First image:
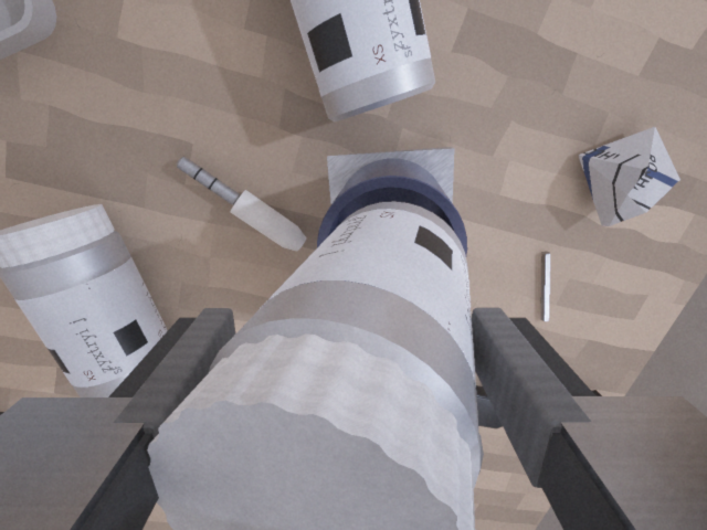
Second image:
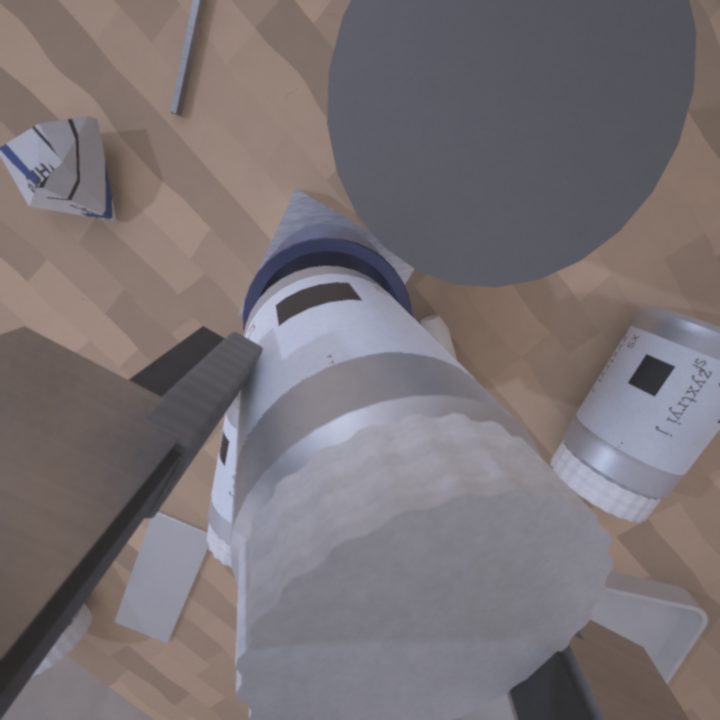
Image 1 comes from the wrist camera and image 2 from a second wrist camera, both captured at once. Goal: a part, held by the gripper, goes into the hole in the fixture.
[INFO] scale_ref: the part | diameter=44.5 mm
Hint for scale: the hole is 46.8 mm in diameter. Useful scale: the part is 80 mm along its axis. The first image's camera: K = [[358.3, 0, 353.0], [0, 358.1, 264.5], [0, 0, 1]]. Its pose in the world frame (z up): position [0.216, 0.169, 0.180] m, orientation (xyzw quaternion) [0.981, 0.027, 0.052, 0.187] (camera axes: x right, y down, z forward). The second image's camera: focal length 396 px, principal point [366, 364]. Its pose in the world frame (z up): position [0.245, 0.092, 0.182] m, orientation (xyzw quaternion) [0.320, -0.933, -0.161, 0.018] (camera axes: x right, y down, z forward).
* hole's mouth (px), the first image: [390, 252]
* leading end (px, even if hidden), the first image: [394, 268]
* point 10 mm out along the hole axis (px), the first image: [390, 262]
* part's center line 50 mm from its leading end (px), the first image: [356, 371]
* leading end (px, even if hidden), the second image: [325, 343]
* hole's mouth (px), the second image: [329, 326]
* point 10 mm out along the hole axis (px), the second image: [330, 336]
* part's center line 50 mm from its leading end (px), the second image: [370, 457]
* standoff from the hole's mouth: 16 mm
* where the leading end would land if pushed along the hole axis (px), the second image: [325, 325]
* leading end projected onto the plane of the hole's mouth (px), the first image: [394, 250]
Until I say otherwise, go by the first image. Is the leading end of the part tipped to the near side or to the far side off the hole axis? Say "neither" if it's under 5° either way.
neither
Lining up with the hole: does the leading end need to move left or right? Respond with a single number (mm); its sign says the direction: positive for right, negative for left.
-1
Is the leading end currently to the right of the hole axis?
yes
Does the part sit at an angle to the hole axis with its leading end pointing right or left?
right
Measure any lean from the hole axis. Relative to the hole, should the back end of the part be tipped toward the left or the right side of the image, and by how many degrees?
Toward the right side, 9.1 degrees
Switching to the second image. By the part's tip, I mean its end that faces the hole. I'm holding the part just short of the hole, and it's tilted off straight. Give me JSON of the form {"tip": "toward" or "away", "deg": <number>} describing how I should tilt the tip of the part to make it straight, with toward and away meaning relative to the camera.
{"tip": "away", "deg": 3.4}
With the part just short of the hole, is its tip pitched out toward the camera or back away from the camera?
Out toward the camera
